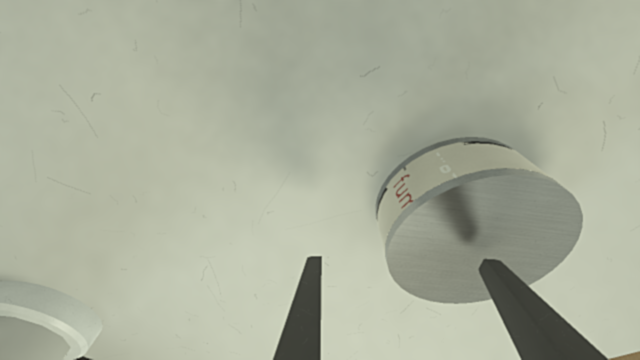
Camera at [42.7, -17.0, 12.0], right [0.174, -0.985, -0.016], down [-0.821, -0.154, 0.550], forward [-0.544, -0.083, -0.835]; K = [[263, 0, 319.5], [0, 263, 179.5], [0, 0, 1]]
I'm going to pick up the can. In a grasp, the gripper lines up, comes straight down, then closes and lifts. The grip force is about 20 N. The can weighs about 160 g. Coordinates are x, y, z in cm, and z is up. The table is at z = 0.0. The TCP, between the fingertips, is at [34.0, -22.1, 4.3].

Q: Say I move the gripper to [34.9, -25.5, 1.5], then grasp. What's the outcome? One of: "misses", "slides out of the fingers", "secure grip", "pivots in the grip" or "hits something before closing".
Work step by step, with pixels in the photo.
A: Open fingertips: [388, 214] and [523, 216]
Their height above the table: 1.5 cm
Way in: a finger hits the can at [555, 239].
Answer: hits something before closing

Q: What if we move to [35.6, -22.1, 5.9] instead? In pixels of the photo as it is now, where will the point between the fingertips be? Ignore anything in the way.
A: [427, 269]

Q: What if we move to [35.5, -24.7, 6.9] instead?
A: [510, 306]

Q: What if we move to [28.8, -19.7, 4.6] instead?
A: [325, 325]

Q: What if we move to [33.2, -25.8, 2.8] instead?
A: [458, 258]

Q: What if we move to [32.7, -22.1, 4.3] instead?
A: [391, 280]

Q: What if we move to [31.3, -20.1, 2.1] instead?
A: [340, 257]
